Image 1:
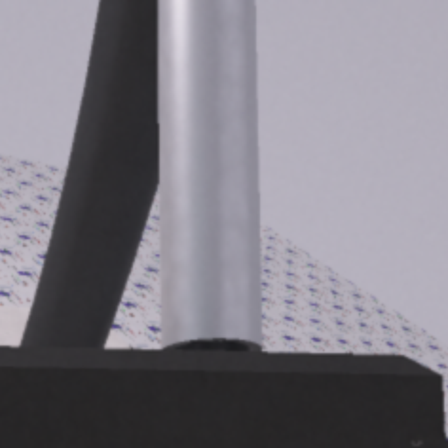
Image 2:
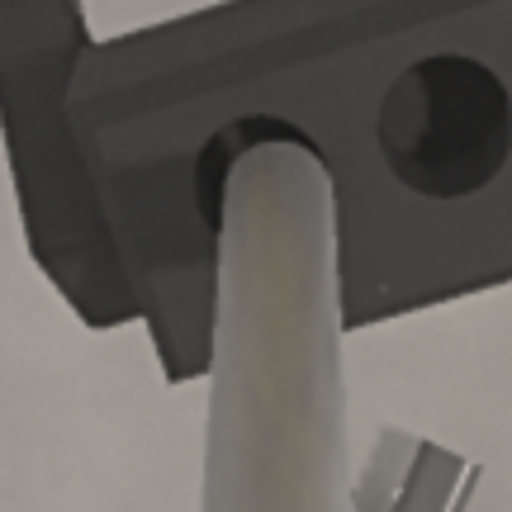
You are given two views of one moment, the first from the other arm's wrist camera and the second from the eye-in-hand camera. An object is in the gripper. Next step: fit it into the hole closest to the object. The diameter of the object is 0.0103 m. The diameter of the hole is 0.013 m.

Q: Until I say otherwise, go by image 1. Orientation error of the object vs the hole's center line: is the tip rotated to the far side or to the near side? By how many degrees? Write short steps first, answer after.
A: Tip at (210, 351)
30 mm back along its center line: (207, 73)
If it were straight, that would be at (206, 72)
The difference has a component of 1.4 px to the far side
At about 5.53 px/mm, that's 1.4 / 5.53 = 0.3 mm
Its rear end leans asin(0.3 / 30) = 1° that way, so its tip points to the near side
Answer: 1° to the near side
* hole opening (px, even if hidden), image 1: (227, 373)
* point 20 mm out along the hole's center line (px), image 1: (224, 182)
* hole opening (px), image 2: (261, 185)
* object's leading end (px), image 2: (278, 197)
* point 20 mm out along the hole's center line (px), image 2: (259, 256)
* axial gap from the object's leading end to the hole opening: 2.4 mm
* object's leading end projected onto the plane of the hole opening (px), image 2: (278, 189)
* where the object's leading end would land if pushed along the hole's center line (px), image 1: (211, 374)
